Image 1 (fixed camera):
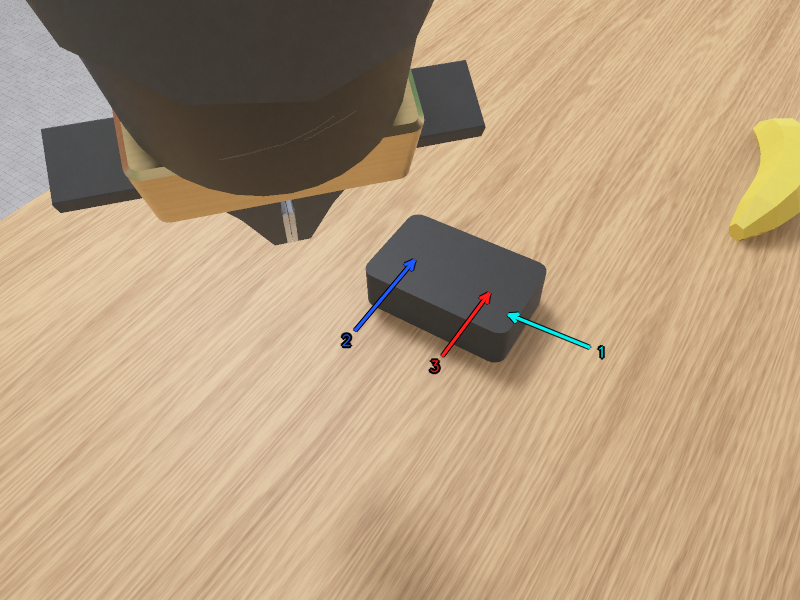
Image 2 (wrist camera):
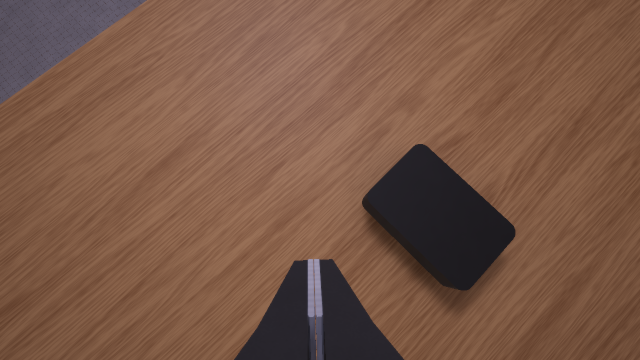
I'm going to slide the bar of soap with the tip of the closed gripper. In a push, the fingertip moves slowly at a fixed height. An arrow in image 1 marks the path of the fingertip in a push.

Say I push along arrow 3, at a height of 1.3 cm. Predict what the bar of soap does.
It slides, and turns counterclockwise by about 35° (seen from above).
